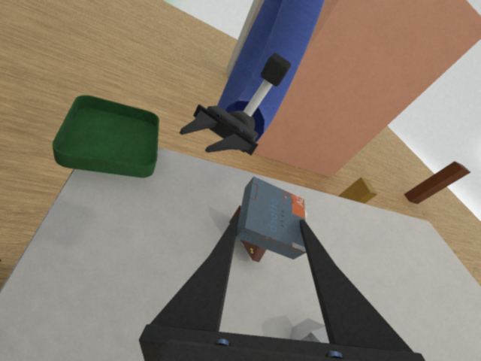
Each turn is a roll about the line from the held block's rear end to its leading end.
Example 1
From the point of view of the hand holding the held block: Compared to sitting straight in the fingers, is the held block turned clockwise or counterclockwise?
Clockwise

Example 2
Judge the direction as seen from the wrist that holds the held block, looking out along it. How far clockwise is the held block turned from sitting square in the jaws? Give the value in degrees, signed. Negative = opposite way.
+27

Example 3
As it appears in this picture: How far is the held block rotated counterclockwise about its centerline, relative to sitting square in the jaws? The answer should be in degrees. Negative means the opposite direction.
-27
